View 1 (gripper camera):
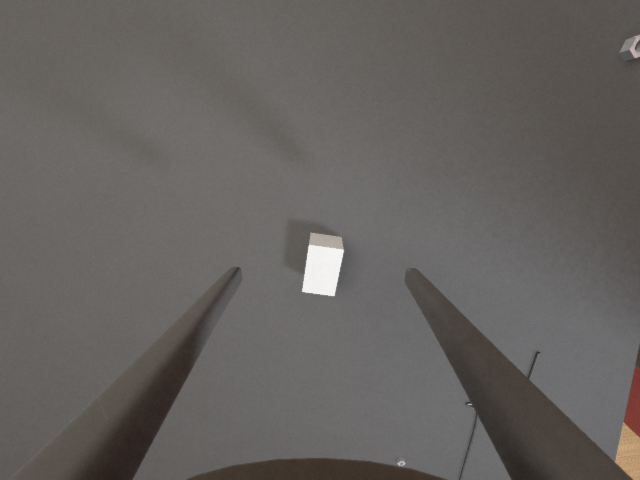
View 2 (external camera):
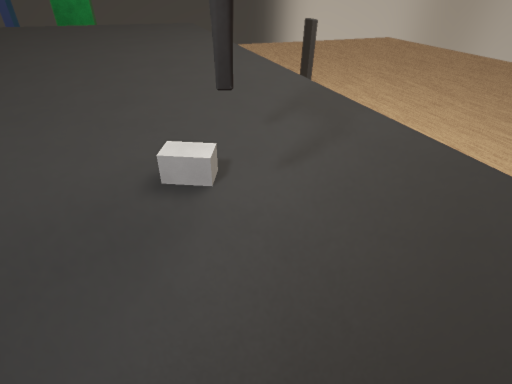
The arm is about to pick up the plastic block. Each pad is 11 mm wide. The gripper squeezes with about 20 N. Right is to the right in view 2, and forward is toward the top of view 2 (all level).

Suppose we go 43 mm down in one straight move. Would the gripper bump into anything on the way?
No
